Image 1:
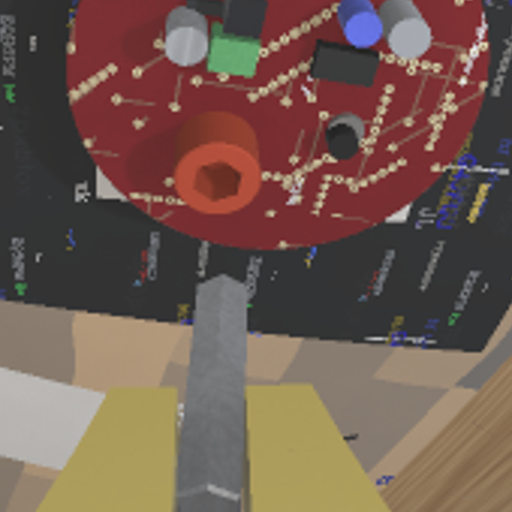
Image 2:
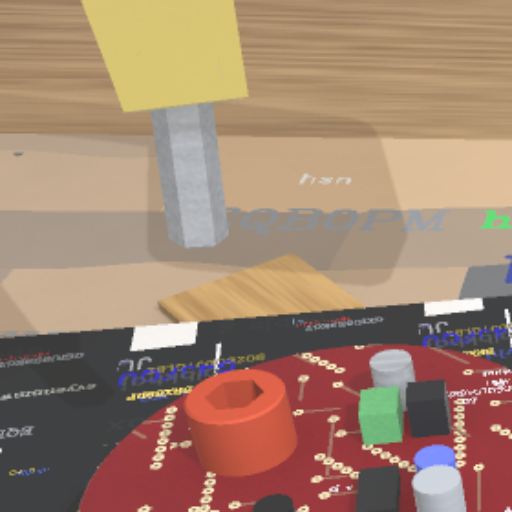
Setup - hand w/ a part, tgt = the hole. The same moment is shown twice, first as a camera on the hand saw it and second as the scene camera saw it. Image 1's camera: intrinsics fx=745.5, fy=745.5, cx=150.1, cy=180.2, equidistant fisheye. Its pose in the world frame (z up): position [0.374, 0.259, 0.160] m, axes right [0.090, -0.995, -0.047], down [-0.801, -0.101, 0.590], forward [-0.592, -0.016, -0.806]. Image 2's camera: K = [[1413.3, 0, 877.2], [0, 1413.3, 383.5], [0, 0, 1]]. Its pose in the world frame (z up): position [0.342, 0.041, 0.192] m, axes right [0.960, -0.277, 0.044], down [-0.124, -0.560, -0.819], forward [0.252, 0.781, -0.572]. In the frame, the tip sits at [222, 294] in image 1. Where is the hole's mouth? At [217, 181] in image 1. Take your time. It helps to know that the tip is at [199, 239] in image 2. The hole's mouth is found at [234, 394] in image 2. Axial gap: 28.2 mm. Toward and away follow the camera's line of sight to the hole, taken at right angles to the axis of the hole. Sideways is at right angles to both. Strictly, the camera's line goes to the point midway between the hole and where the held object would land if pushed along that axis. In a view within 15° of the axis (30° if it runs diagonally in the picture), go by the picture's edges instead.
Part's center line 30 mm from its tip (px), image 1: [210, 463]
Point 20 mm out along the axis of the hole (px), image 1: [220, 260]
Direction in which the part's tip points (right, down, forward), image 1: [0.12, -0.51, 0.85]
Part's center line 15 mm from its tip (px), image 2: [186, 144]
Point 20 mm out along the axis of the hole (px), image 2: [206, 287]
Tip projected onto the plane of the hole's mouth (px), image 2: [240, 394]
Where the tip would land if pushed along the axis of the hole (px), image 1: [218, 177]
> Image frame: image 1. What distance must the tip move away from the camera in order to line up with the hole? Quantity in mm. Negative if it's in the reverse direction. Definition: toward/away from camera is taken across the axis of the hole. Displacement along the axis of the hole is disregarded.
0.8
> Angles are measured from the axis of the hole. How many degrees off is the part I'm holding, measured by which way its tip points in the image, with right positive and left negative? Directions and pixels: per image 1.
4°
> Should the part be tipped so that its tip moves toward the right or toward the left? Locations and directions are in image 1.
Its tip should move toward the left.
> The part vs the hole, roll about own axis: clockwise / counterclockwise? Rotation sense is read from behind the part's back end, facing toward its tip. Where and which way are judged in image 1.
Counterclockwise
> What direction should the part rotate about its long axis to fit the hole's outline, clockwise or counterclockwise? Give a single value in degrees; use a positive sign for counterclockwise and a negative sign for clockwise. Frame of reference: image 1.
-11
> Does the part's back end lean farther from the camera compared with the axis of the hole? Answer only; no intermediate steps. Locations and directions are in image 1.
No
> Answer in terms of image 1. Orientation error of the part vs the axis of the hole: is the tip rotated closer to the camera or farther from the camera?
Farther
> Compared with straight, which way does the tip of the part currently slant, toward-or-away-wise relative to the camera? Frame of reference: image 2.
Toward the camera
